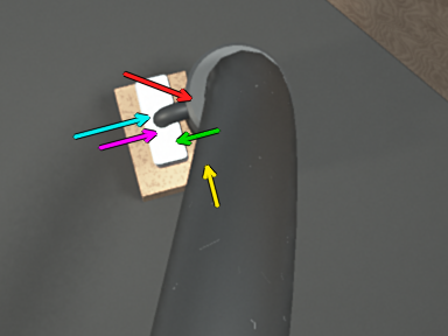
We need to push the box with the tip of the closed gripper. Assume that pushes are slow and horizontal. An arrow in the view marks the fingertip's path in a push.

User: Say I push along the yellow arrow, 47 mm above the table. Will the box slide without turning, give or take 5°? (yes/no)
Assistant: no

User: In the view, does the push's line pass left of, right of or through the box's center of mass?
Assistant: Right of it

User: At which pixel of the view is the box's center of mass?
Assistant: [163, 139]

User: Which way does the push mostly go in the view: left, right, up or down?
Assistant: up
